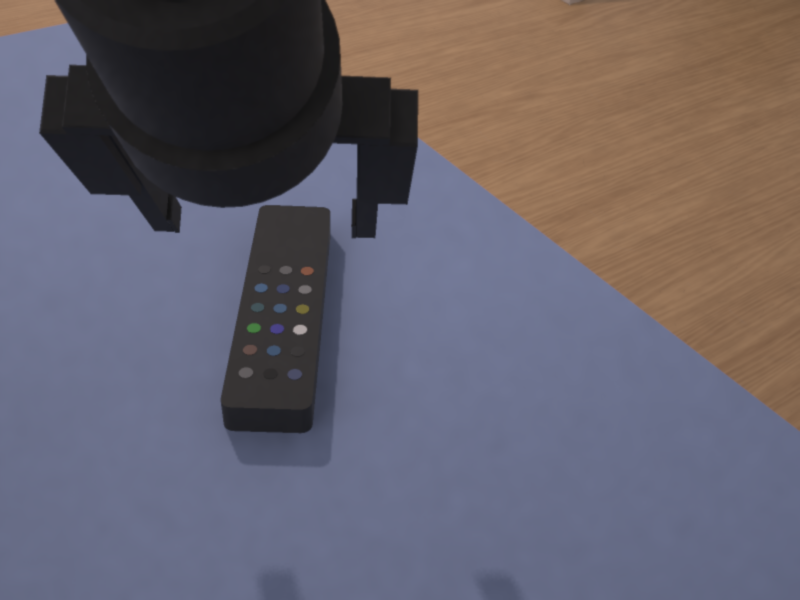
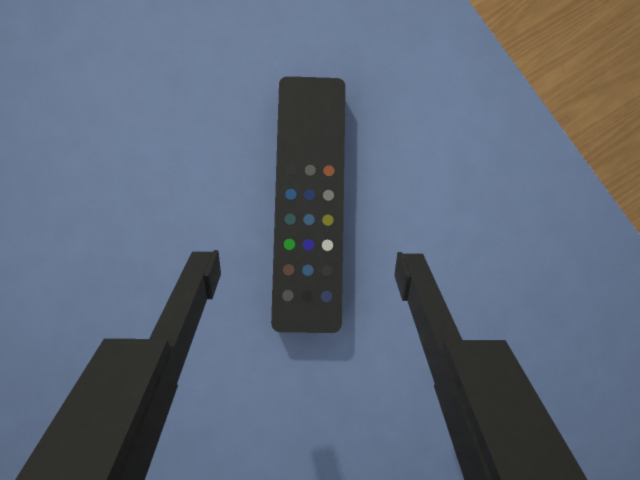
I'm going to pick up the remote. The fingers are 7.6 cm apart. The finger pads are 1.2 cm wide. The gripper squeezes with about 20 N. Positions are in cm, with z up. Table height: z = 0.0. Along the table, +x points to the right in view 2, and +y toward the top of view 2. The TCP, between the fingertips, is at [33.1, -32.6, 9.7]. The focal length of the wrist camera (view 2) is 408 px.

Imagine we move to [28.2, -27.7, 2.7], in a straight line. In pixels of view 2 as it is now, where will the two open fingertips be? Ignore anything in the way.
[165, 186] and [291, 187]

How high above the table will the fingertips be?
2.7 cm

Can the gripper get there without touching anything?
Yes

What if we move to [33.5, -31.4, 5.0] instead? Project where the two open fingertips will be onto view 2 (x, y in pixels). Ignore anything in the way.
[246, 243] and [385, 245]

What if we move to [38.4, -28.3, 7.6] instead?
[338, 176] and [490, 178]
